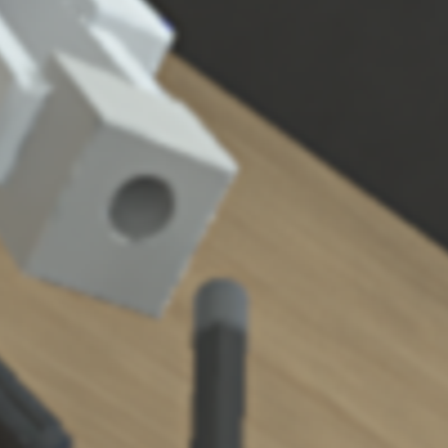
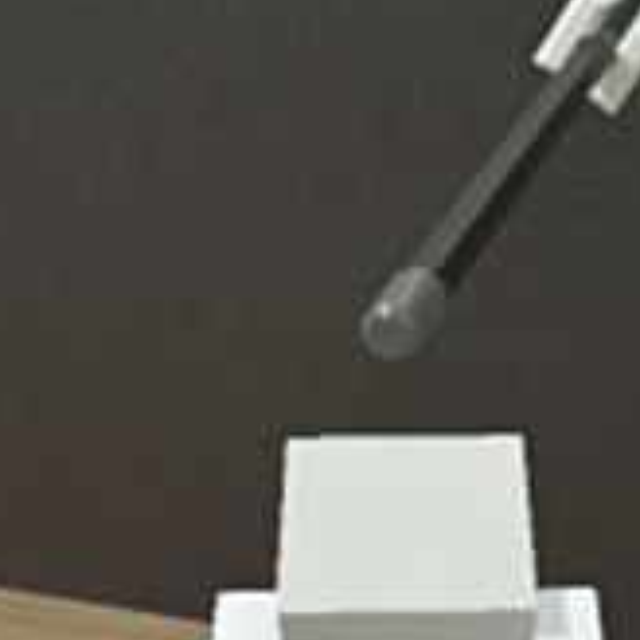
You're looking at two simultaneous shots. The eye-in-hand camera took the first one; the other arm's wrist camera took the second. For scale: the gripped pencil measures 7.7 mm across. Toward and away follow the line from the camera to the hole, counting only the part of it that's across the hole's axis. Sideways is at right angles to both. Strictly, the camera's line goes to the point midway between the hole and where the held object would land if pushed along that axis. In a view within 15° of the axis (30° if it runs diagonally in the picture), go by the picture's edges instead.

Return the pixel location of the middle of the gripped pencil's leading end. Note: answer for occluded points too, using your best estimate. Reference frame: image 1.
(221, 299)
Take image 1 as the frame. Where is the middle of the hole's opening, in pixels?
(142, 209)
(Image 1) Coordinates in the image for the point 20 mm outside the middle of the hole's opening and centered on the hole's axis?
(188, 271)
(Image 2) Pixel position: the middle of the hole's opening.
(401, 508)
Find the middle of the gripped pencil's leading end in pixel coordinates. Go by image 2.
(388, 336)
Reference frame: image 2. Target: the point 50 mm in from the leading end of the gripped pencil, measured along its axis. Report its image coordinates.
(499, 185)
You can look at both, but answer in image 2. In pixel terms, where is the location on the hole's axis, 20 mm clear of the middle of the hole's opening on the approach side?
(400, 388)
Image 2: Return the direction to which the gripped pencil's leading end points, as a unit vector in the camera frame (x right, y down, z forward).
[-0.31, 0.51, -0.80]
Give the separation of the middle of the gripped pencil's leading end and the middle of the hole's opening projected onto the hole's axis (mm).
29 mm
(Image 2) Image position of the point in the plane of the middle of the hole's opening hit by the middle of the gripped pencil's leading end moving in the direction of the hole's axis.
(389, 503)
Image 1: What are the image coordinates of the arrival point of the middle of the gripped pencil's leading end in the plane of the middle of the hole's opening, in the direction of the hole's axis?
(151, 208)
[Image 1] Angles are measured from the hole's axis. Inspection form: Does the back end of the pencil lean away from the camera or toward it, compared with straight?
The back end leans 12° toward the camera.
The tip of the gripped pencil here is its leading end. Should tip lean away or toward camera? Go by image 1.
toward
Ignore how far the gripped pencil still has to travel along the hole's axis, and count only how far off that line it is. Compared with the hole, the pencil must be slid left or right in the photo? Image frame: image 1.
Left
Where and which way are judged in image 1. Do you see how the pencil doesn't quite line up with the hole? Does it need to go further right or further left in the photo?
It needs to go further left.
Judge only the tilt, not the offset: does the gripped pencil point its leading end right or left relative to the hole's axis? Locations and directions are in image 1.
right
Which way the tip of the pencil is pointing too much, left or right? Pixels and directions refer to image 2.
It points too much to the left.
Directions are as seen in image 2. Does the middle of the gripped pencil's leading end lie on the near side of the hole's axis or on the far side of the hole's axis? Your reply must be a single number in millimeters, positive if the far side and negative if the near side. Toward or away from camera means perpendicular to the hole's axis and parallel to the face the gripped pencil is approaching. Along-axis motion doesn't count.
-1
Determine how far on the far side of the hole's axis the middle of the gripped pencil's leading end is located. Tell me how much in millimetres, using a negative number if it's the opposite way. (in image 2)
-1
